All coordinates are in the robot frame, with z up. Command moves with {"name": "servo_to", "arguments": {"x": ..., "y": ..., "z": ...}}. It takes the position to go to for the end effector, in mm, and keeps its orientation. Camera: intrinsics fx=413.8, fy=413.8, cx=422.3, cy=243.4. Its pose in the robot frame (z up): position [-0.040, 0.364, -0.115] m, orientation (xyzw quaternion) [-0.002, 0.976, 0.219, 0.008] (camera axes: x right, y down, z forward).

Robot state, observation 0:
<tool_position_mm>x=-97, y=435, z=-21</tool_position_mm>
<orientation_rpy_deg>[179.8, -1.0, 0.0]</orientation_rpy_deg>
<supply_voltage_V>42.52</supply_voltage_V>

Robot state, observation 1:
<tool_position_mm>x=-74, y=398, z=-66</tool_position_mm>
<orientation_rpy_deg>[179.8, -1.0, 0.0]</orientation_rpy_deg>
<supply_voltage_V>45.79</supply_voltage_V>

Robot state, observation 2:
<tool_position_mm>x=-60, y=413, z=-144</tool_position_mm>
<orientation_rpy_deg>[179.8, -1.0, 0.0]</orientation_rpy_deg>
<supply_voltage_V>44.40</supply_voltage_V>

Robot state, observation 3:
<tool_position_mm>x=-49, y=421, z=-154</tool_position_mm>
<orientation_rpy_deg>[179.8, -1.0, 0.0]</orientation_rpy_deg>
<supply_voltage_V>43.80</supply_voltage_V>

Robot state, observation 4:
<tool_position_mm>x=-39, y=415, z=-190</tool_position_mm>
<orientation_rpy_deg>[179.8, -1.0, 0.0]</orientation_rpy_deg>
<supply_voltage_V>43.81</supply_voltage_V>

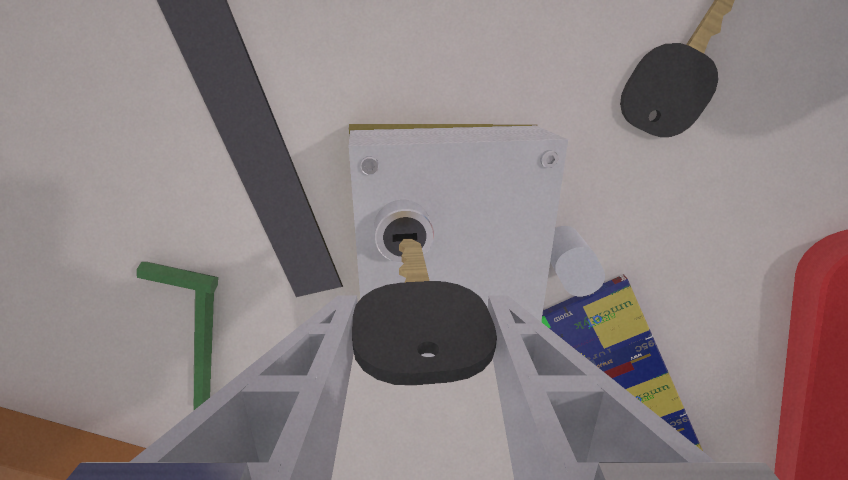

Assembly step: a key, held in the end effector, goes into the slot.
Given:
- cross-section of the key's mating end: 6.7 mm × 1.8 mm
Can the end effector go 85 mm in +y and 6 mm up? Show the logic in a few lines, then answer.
Now at x=-39, y=415, z=-190
Move by x=0, y=85, z=6
x: -39 + 0 = -39
y: 415 + 85 = 500
z: -190 + 6 = -184
Answer: {"name": "servo_to", "arguments": {"x": -39, "y": 500, "z": -184}}
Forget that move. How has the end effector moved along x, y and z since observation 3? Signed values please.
x=10, y=-6, z=-36
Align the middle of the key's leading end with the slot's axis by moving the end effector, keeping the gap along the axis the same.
{"name": "servo_to", "arguments": {"x": -39, "y": 416, "z": -190}}
